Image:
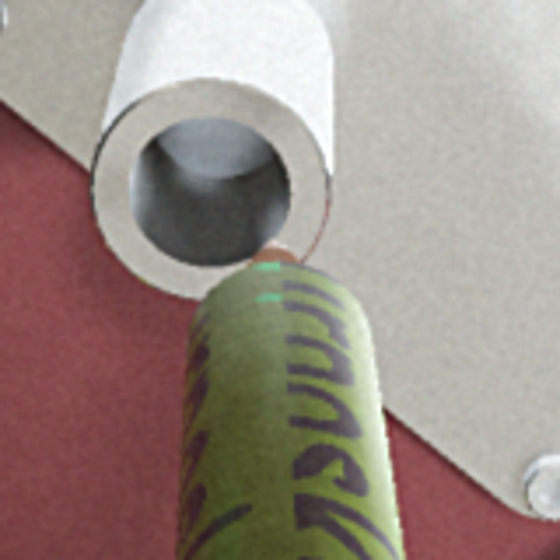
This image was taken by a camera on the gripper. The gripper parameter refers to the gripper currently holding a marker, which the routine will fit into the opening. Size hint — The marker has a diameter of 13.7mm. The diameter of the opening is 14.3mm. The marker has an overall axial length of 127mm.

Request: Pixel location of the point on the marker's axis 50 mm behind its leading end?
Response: (286, 512)
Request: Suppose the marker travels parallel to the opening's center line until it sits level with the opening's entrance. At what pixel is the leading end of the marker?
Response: (276, 197)
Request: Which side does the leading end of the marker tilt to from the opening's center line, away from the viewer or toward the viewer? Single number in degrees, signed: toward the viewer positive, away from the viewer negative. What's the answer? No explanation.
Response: -4.4
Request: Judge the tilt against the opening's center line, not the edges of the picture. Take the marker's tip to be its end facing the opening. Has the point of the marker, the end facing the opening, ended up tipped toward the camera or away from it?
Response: Away from it
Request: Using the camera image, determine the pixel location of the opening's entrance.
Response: (209, 193)
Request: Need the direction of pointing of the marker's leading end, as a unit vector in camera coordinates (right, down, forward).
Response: [-0.02, -0.24, 0.97]
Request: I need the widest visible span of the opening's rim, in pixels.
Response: 163 px
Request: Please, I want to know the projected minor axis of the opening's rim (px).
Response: 150 px
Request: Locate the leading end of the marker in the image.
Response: (273, 247)
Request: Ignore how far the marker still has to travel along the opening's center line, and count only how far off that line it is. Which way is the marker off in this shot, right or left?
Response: It's off to the right.
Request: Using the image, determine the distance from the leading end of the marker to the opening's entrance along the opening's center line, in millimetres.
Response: 11 mm
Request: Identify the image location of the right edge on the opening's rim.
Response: (290, 201)
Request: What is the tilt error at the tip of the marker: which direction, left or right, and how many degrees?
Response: Left, 2.1°
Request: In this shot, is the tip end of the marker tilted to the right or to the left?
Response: It's tilted to the left.
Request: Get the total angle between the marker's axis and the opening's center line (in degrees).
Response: 4.8 deg
